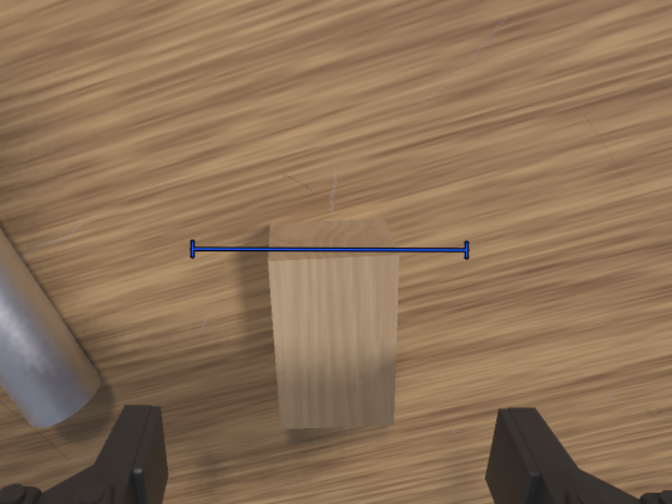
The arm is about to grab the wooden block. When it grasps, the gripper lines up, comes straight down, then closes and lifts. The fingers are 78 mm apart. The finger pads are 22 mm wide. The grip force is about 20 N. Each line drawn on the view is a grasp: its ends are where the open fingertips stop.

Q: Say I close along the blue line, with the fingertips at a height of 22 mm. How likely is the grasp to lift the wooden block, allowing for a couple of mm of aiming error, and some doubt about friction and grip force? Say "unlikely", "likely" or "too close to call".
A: likely
